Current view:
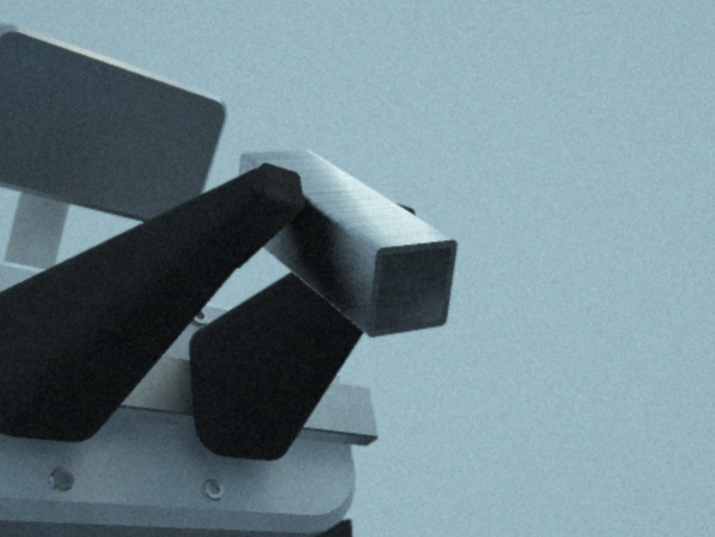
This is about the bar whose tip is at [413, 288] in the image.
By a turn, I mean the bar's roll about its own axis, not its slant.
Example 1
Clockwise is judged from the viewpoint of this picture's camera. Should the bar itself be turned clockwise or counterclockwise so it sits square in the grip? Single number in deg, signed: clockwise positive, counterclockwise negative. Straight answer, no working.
19
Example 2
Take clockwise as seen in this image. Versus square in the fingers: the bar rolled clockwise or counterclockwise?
Counterclockwise
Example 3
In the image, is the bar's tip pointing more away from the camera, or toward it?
Toward
